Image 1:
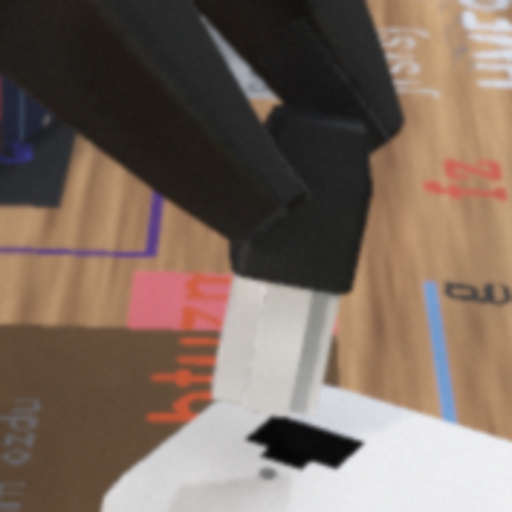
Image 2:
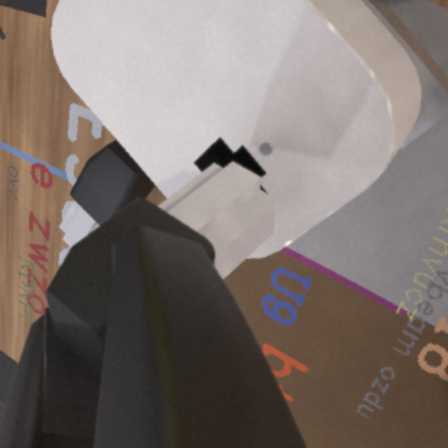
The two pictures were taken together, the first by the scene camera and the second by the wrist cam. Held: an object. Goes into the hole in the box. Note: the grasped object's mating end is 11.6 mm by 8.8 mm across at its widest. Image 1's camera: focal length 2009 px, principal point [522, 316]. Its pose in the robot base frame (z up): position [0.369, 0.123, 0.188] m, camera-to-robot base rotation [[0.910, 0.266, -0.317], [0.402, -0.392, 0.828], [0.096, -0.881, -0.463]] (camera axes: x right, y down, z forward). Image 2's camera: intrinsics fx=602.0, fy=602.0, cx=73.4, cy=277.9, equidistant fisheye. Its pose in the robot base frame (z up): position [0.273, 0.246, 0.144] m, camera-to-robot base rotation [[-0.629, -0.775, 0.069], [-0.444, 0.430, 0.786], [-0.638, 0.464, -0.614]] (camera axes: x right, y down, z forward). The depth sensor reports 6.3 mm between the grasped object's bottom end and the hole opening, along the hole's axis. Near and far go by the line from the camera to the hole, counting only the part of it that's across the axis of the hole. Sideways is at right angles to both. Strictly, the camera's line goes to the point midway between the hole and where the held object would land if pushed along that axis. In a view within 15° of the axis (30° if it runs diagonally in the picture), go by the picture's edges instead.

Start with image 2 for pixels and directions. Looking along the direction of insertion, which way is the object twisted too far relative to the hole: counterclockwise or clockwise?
counterclockwise
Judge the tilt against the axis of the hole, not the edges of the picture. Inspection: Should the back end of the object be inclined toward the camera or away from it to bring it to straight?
The back end should be inclined 17.6° toward the camera.
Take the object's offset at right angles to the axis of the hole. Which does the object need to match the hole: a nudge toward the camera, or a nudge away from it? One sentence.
It needs a nudge away from the camera.
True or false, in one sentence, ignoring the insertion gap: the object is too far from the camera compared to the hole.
False, it is not too far from the camera.
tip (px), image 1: [263, 401]
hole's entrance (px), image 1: [305, 441]
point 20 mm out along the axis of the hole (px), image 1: [313, 288]
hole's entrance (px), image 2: [231, 179]
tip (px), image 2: [244, 197]
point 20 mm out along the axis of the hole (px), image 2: [164, 230]
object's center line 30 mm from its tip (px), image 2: [94, 321]
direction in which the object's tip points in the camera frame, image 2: [0.74, -0.57, 0.35]
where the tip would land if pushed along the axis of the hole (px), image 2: [262, 182]
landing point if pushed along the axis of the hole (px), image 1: [261, 448]
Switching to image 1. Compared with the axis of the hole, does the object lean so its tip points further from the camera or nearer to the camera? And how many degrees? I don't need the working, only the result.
nearer, 15.6 degrees
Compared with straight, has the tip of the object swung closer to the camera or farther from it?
closer
